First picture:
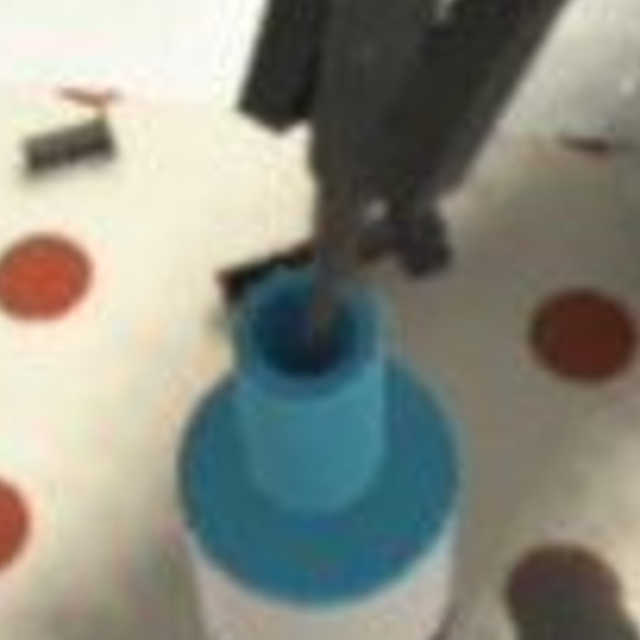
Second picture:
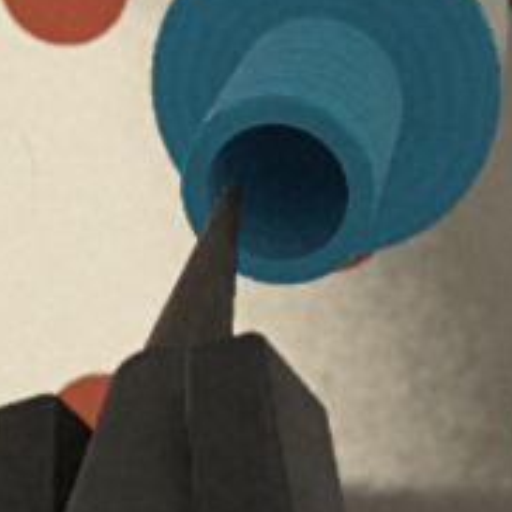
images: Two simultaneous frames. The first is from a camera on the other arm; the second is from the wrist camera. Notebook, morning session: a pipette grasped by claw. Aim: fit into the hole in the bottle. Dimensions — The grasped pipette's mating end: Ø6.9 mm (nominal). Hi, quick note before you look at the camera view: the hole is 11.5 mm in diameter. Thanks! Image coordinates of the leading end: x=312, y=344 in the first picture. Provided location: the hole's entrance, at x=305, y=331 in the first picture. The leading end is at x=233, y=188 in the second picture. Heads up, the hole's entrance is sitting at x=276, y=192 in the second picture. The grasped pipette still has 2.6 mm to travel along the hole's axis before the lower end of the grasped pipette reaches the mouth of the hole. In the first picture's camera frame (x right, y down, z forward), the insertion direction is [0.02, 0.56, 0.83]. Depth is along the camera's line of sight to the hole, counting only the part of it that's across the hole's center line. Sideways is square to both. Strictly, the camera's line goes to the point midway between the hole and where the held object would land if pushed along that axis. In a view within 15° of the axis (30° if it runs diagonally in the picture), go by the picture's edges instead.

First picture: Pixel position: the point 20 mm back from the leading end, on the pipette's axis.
x=339, y=219

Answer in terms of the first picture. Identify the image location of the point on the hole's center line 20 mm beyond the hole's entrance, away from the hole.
x=297, y=227

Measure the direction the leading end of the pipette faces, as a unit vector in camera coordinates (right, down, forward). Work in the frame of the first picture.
[-0.14, 0.65, 0.75]

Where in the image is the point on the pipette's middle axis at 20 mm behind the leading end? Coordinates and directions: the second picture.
x=194, y=333

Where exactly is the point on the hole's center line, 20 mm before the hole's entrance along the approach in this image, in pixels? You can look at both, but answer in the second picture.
x=237, y=281

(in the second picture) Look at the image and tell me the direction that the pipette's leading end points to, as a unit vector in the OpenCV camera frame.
[0.19, -0.38, 0.90]

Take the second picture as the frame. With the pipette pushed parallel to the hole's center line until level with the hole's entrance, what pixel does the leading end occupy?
x=238, y=178

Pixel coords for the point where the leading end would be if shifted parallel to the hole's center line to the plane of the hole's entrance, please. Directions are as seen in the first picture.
x=313, y=357

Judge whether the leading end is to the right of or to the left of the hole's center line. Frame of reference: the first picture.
Right

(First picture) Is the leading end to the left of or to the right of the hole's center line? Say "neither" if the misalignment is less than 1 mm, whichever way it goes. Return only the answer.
neither

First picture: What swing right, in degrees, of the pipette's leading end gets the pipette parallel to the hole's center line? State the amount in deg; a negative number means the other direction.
10

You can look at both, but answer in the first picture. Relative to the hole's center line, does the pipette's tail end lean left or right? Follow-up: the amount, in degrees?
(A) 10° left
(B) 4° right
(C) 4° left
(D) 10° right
D

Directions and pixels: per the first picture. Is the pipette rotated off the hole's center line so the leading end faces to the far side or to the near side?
Near side

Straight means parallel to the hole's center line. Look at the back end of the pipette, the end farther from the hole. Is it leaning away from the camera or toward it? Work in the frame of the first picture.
Away

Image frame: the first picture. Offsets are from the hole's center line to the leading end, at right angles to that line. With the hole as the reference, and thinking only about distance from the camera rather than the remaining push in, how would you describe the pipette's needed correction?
Further from the camera

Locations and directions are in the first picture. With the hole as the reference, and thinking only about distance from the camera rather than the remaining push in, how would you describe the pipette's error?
Closer to the camera than the target
